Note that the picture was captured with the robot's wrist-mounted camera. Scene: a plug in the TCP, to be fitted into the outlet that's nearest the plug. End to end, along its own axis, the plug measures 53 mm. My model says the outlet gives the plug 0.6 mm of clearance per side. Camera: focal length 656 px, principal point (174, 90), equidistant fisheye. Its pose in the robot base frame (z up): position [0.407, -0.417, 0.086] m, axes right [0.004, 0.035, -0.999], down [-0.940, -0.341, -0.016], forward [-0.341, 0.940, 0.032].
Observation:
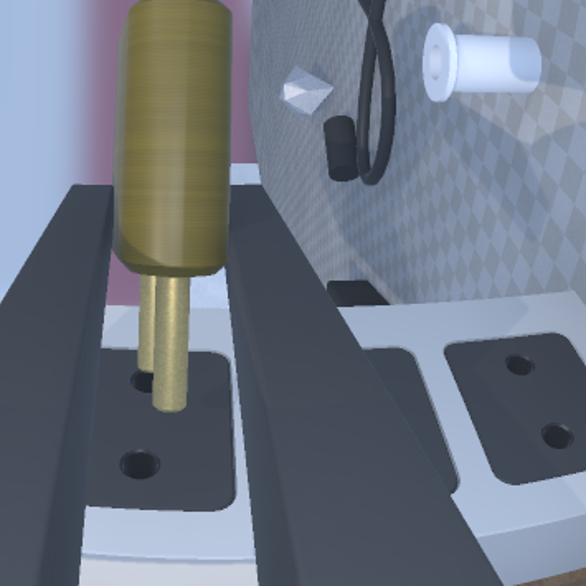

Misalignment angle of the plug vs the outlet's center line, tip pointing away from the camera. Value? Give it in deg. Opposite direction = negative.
-29
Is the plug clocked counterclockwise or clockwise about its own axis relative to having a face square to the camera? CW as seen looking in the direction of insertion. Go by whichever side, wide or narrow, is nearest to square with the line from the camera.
Counterclockwise
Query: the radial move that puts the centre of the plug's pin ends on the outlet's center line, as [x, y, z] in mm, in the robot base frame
[0.0, 6.6, 3.0]
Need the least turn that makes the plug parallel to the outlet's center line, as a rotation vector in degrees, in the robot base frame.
[0, 0, -29]
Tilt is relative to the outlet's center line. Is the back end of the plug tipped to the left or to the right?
right
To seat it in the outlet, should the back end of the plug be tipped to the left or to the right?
left
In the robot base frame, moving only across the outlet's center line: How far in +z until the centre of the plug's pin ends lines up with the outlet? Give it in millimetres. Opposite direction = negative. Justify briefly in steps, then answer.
Move right ≈ -2.5 mm, along [0.00, 0.08, -1.00]
Move away from the camera ≈ 6.9 mm, along [0.00, 1.00, 0.08]
z: -2.5 × -1.0 + 6.9 × 0.08 = 3.1 mm
Answer: 3.1
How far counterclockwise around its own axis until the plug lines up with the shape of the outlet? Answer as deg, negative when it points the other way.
-10
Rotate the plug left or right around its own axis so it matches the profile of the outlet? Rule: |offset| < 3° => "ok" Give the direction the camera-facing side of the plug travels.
Left
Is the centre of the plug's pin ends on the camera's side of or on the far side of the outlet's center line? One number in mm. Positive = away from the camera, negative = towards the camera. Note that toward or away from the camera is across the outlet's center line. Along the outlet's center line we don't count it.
-6.9
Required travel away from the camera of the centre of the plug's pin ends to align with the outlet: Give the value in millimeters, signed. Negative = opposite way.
6.9
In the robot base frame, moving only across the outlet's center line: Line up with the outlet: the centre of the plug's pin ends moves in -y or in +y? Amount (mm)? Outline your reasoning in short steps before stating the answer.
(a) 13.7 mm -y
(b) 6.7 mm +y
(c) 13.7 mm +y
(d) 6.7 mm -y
Move right ≈ -2.5 mm, along [0.00, 0.08, -1.00]
Move away from the camera ≈ 6.9 mm, along [0.00, 1.00, 0.08]
y: -2.5 × 0.08 + 6.9 × 1.0 = 6.7 mm
Answer: b
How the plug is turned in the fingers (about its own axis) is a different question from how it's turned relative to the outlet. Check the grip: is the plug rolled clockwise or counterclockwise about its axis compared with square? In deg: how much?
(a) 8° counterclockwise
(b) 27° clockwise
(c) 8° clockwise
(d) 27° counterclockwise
a
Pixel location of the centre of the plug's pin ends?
(159, 387)
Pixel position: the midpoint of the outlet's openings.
(144, 420)
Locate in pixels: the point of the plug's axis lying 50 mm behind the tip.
(169, 39)
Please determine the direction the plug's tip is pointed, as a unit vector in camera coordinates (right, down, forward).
[-0.03, 0.99, -0.16]
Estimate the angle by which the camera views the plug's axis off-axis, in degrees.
73°
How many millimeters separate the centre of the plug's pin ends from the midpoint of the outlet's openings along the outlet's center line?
15.0 mm
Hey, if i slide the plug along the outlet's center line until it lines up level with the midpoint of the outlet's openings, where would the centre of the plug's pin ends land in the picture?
(160, 451)
